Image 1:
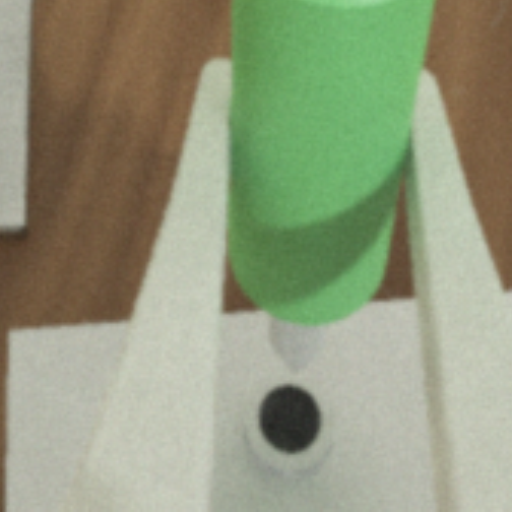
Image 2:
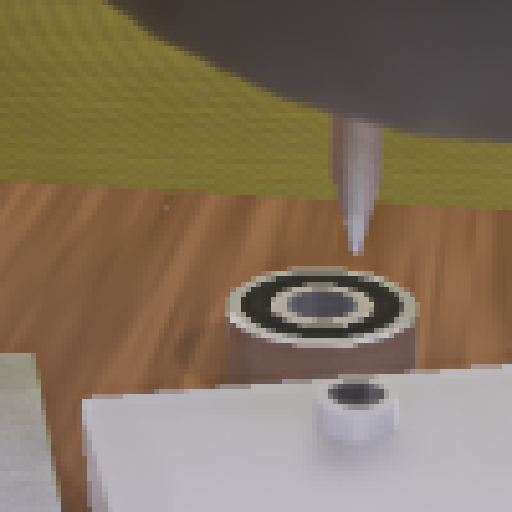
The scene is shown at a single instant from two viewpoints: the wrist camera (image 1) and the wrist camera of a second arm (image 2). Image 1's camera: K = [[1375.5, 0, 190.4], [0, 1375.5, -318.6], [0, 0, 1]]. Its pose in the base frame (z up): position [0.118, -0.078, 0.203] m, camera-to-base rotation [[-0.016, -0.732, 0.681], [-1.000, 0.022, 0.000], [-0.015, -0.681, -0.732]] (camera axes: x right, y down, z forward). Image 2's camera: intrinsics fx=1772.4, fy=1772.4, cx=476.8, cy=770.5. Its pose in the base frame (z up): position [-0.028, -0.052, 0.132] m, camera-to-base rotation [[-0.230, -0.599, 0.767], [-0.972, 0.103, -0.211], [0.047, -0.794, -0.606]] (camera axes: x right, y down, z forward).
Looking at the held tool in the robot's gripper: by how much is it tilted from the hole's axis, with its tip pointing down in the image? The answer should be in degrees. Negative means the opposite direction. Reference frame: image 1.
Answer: 5

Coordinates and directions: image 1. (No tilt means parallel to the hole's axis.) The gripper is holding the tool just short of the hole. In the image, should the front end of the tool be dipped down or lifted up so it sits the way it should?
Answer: up

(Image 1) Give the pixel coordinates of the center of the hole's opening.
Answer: (289, 418)

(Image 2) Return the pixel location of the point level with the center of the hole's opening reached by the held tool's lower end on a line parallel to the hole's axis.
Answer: (355, 394)

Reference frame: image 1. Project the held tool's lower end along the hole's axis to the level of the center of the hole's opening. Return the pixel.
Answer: (288, 418)

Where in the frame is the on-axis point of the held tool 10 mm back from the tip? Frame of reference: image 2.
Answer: (356, 160)

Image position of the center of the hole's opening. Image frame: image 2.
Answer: (356, 394)

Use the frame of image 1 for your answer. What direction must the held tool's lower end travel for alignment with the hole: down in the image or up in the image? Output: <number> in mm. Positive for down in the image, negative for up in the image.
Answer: 0

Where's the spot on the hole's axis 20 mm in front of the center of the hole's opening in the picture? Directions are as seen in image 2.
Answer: (357, 226)

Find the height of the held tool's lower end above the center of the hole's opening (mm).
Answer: 17

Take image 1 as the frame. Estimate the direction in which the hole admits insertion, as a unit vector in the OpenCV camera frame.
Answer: [0.01, 0.68, 0.73]

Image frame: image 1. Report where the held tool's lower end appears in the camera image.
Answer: (294, 368)

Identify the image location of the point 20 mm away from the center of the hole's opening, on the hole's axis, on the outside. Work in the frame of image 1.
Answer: (297, 358)

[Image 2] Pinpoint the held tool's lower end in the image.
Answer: (356, 253)

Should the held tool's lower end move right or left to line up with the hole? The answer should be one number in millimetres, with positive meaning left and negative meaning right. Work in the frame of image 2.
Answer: 0
